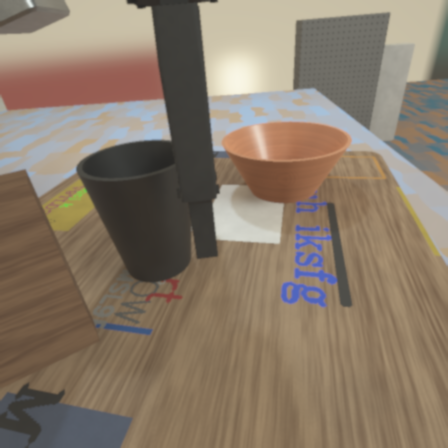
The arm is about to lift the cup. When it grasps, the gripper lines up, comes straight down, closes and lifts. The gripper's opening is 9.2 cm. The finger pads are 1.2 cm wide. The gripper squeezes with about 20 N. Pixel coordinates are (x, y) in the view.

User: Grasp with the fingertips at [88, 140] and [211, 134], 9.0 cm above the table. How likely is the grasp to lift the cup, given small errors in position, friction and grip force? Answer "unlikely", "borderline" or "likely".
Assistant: unlikely
